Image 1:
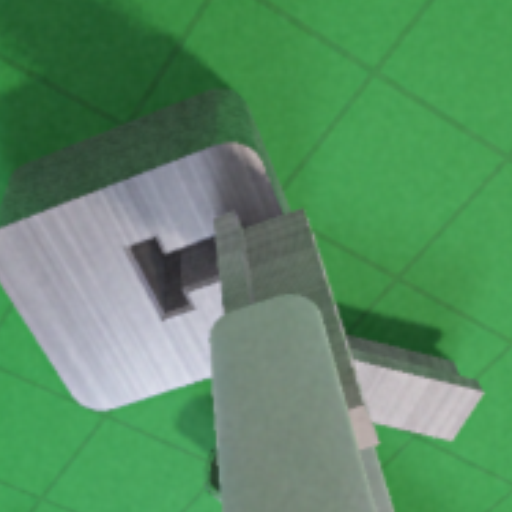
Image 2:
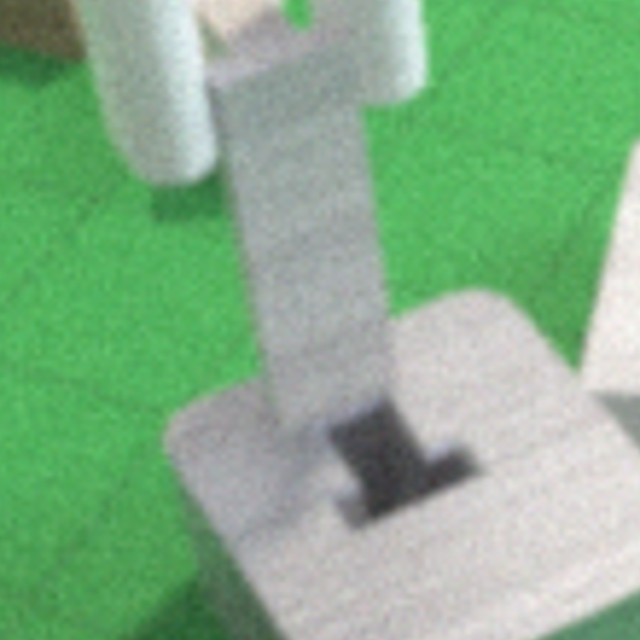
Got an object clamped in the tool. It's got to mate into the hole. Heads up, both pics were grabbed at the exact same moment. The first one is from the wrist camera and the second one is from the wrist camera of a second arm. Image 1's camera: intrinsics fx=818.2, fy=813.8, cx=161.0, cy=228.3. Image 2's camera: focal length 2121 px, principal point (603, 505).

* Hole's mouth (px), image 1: (187, 269)
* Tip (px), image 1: (268, 238)
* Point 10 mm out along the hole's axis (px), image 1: (189, 297)
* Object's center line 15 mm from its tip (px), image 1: (277, 280)
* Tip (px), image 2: (314, 371)
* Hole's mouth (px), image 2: (382, 454)
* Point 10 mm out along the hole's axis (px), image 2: (374, 400)
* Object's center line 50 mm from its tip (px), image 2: (258, 61)
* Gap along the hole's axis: 1.0 mm
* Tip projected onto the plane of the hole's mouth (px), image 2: (315, 377)
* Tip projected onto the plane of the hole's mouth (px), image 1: (267, 235)
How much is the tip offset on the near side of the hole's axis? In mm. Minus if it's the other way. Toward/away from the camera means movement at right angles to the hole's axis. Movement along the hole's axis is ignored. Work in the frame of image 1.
5.6
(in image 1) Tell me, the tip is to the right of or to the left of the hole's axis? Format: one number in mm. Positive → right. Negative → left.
16.6
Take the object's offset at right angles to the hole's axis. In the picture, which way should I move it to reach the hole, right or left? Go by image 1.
left
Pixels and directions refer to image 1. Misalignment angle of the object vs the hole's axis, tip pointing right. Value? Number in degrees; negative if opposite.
0
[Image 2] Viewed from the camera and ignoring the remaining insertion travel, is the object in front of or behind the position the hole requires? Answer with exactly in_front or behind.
behind
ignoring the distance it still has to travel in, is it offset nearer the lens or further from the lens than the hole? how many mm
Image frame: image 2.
further from the lens, 16.1 mm
